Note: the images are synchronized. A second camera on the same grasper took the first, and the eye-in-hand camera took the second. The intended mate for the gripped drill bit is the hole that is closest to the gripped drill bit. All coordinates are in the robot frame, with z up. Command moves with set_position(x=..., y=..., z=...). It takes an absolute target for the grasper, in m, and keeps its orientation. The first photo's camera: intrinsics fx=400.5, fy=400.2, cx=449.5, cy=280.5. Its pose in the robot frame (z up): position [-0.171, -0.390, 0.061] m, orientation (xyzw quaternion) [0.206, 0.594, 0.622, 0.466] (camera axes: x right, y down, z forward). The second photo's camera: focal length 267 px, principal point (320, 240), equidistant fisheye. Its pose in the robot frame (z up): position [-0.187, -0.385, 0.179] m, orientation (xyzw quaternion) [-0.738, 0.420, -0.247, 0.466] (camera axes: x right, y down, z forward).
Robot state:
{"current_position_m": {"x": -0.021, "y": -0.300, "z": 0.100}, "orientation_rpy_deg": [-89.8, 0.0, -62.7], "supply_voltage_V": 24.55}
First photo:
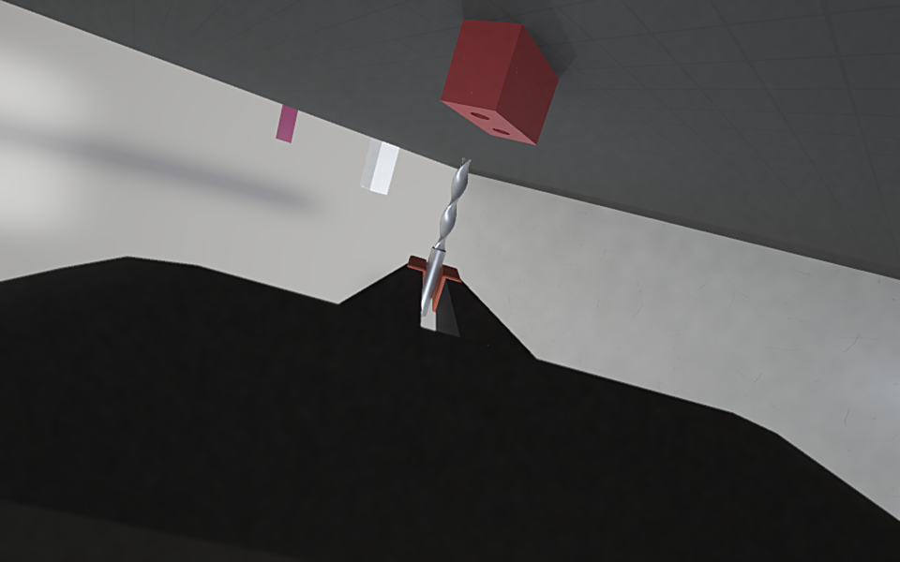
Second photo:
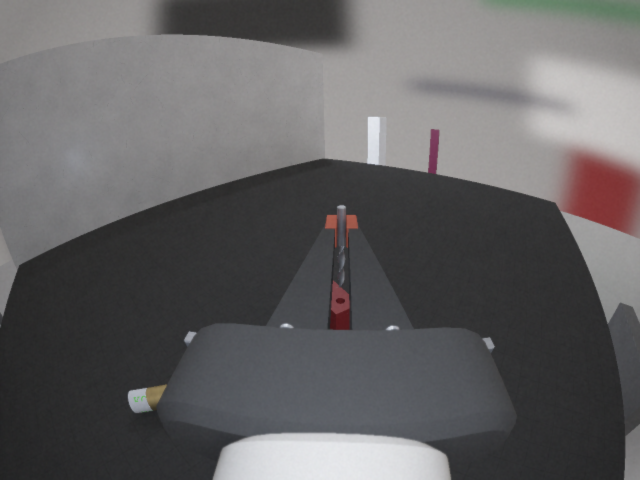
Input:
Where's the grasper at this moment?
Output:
{"x": -0.021, "y": -0.300, "z": 0.100}
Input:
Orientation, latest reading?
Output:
[-89.8, 0.0, -62.7]
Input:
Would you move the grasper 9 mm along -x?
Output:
set_position(x=-0.030, y=-0.300, z=0.100)
